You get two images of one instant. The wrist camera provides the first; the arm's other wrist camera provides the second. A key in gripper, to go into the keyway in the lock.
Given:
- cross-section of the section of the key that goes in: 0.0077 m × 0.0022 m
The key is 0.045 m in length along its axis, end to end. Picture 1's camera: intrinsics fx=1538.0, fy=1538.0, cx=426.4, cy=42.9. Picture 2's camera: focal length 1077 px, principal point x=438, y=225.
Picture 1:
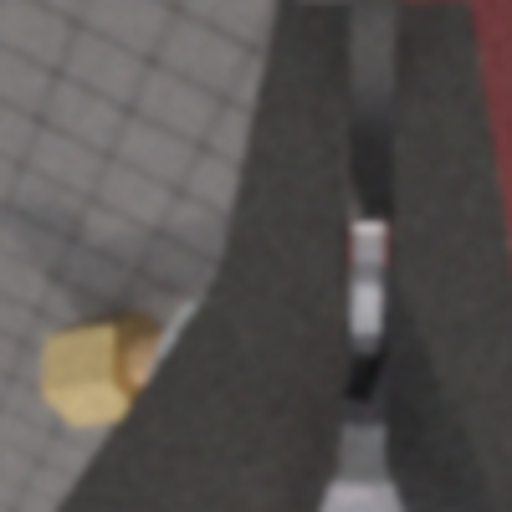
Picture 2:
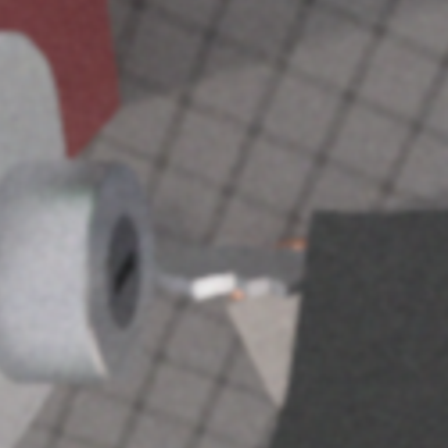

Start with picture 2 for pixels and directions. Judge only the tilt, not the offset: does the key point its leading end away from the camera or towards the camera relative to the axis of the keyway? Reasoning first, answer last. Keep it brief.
Leading end at x=156, y=271
10 mm back along its center line: x=242, y=273
If it were straight, that would be at x=242, y=271
The difference has a component of 0.9 px away from the camera
At about 1.68 px/mm, that's 0.9 / 1.68 = 0.5 mm
Its back end leans asin(0.5 / 10) = 3° that way, so its leading end points towards the camera
Answer: towards
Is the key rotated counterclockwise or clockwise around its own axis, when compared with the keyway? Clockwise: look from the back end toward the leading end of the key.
counterclockwise
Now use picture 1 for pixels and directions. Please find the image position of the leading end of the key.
x=365, y=342
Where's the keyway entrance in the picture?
x=368, y=367
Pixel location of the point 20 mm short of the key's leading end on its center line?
x=369, y=191
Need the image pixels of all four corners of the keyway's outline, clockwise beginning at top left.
x=366, y=332, x=393, y=337, x=369, y=404, x=342, y=399
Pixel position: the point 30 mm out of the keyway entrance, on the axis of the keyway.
x=353, y=143
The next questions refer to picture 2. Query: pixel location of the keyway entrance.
x=124, y=272
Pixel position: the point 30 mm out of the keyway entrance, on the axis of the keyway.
x=381, y=272
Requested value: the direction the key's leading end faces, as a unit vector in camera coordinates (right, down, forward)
[-1.00, -0.03, -0.04]
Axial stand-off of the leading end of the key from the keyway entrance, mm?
3.8 mm
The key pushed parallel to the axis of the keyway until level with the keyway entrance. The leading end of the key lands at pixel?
x=124, y=271
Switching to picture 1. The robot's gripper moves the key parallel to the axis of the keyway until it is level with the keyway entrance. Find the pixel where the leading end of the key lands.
x=367, y=367
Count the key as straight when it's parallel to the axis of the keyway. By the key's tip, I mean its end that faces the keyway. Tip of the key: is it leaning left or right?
Left.
